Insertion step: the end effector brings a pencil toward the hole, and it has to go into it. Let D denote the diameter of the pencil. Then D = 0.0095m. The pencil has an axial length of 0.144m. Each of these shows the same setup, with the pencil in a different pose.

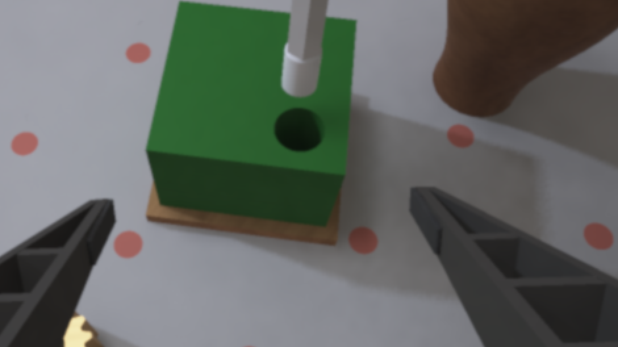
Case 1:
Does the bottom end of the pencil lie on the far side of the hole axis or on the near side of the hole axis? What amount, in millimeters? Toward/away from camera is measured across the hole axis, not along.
Far side, 4.3 mm
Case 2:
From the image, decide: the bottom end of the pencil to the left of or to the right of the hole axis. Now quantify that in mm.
Left, 2.3 mm
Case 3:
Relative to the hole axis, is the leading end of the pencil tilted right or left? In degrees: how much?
Right, 2°
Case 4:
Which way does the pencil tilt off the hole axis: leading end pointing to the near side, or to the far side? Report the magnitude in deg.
Near side, 9°
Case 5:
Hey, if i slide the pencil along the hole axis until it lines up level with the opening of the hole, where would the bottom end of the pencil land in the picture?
[293, 115]
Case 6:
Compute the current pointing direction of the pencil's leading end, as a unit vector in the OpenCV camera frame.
[0.01, 0.55, 0.83]

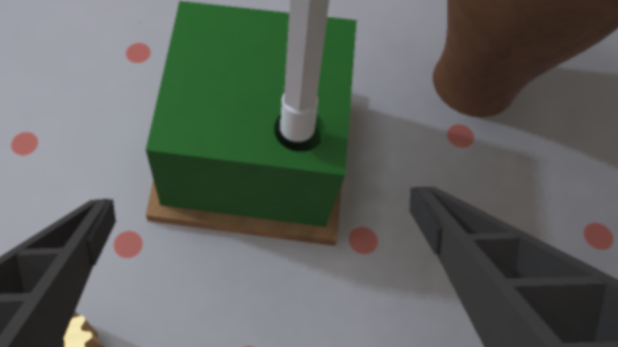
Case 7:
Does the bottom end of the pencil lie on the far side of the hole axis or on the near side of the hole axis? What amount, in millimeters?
Near side, 3.1 mm
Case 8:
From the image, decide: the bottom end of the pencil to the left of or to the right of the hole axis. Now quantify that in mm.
Left, 0.6 mm
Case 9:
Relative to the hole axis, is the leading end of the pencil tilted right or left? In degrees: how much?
Right, 3°
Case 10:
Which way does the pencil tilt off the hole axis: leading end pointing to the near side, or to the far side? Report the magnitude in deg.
Near side, 5°
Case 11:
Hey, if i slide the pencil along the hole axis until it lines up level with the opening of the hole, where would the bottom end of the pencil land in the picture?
[295, 138]
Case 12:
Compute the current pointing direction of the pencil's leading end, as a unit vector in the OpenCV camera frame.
[0.04, 0.50, 0.86]

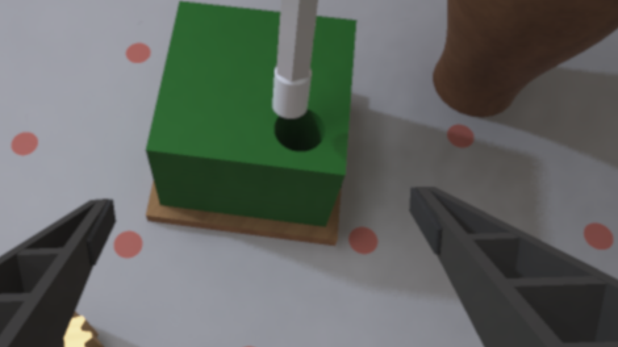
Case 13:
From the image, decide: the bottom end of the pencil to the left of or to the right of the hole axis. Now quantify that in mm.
Left, 3.8 mm
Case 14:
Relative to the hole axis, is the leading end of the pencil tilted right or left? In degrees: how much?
Right, 3°
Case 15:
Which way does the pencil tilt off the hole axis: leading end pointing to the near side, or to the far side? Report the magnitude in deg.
Near side, 11°
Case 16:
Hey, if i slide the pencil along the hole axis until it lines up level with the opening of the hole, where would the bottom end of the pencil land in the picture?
[286, 128]
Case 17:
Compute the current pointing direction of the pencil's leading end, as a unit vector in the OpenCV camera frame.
[0.01, 0.59, 0.81]

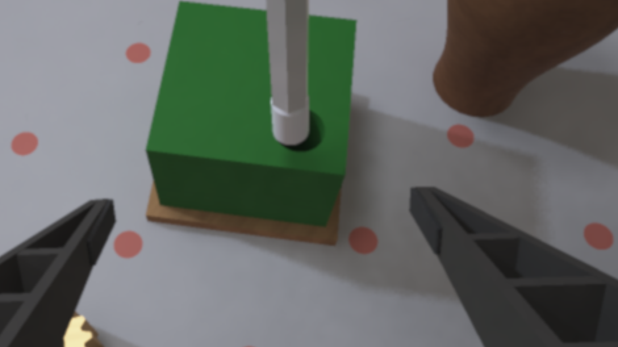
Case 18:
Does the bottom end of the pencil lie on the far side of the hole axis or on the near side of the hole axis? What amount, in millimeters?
Near side, 8.9 mm
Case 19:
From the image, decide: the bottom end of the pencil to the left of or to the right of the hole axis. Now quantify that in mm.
Left, 2.2 mm
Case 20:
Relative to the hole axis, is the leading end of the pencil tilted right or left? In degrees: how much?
Right, 6°
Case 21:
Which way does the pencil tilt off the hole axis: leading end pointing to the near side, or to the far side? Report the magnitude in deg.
Near side, 4°
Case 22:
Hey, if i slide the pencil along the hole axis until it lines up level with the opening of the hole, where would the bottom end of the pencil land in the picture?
[287, 154]
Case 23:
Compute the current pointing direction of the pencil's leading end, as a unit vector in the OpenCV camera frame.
[0.10, 0.50, 0.86]

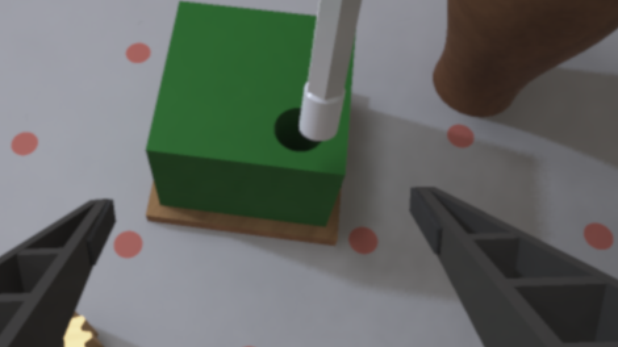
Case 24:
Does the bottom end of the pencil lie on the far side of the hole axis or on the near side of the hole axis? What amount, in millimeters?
Near side, 11.9 mm
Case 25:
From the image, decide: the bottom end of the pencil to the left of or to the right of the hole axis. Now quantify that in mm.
Right, 4.9 mm
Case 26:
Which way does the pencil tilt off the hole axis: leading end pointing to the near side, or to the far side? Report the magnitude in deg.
Near side, 14°
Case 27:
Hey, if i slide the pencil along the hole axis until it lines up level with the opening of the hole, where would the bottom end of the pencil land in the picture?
[308, 168]
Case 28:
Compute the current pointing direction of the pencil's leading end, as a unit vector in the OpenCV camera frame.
[-0.01, 0.63, 0.78]

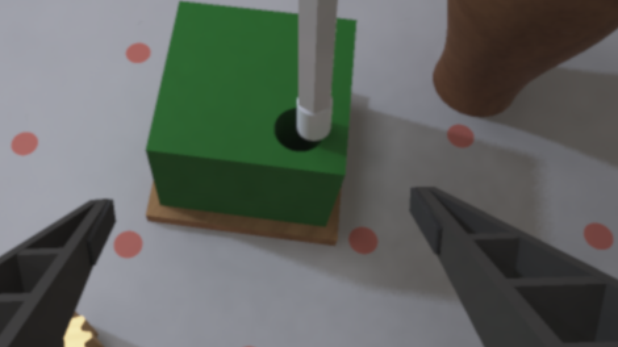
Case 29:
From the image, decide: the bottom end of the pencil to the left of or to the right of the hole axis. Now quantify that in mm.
Right, 4.0 mm
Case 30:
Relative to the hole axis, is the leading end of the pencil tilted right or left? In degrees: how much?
Right, 6°
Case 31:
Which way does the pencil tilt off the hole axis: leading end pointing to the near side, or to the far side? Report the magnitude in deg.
Near side, 1°
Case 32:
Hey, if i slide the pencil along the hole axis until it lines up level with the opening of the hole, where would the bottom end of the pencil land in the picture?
[313, 130]
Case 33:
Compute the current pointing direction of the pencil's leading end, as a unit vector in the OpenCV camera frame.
[0.10, 0.46, 0.88]

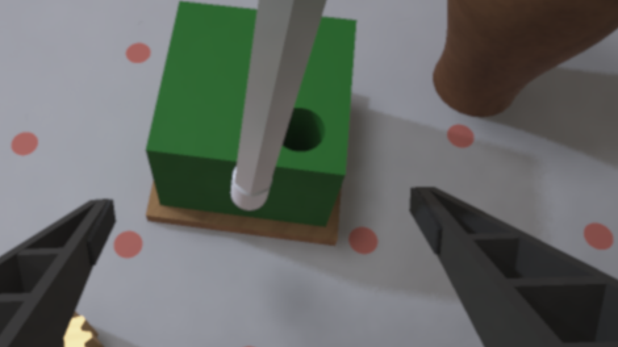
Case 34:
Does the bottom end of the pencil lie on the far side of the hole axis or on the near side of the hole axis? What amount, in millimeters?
Near side, 27.0 mm
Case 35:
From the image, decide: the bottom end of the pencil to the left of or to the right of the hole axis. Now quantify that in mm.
Left, 11.4 mm
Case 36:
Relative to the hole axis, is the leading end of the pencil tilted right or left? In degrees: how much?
Left, 3°
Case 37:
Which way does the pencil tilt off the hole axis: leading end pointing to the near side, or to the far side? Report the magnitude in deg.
Far side, 7°
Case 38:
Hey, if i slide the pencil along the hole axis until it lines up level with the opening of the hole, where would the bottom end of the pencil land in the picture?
[248, 207]
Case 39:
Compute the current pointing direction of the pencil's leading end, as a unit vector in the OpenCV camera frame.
[-0.03, 0.29, 0.96]

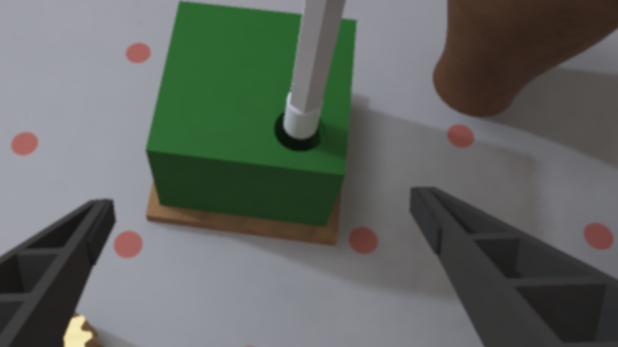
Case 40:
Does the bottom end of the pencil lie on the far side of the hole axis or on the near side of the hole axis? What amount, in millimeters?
0.0 mm
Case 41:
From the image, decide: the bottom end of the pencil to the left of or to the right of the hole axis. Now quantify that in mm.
0.0 mm
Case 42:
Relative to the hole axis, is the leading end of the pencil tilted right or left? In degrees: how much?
0°
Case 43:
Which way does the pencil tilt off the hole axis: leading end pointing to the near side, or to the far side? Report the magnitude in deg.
0°
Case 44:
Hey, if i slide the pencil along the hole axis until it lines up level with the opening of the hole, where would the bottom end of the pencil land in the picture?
[299, 129]
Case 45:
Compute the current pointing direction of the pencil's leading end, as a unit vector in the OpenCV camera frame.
[0.01, 0.42, 0.91]
